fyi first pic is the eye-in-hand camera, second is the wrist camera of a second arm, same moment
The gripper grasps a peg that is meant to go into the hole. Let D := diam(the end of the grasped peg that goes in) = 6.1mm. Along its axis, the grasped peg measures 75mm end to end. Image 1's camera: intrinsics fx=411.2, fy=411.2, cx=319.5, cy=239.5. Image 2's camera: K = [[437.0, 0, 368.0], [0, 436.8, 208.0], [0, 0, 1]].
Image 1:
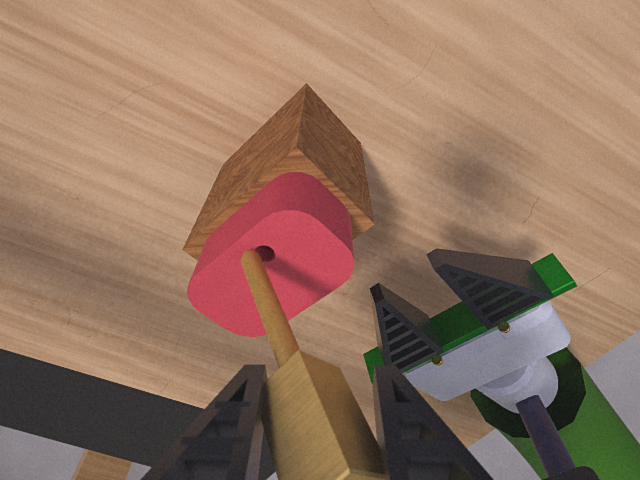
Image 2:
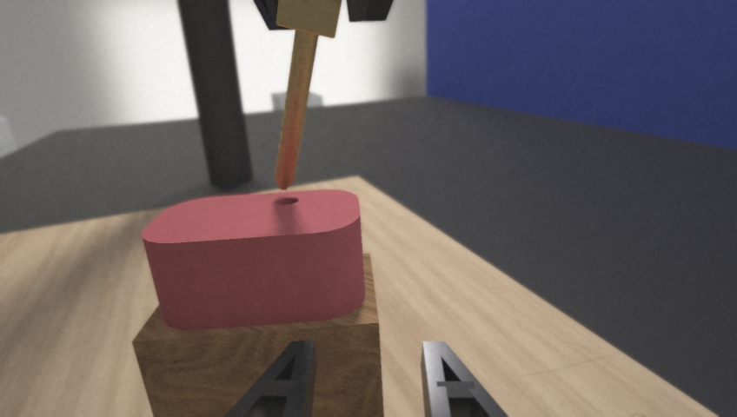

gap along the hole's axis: 0.003 m
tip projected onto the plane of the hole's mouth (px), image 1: [249, 247]
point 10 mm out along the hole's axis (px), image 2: [283, 168]
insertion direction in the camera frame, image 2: [0.05, 0.94, 0.34]
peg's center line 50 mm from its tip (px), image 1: [298, 382]
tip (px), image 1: [247, 252]
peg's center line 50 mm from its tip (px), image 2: [308, 22]
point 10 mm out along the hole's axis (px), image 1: [260, 274]
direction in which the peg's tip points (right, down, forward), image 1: [-0.36, -0.54, 0.76]
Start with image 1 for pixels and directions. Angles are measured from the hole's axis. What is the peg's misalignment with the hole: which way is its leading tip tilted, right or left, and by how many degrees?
Left, 21 degrees
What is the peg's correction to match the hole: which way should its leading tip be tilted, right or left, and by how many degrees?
Right, 21 degrees
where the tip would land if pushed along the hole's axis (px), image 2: [284, 196]
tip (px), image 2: [283, 188]
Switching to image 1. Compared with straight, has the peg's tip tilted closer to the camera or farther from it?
Farther from the camera.
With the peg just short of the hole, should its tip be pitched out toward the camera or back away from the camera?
Out toward the camera
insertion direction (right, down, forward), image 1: [0.02, -0.58, 0.81]
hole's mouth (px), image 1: [264, 254]
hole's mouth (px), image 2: [287, 200]
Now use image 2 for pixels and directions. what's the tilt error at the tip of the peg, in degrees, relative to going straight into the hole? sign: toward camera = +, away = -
-17°
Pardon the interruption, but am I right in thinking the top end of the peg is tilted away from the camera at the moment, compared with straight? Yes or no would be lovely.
No
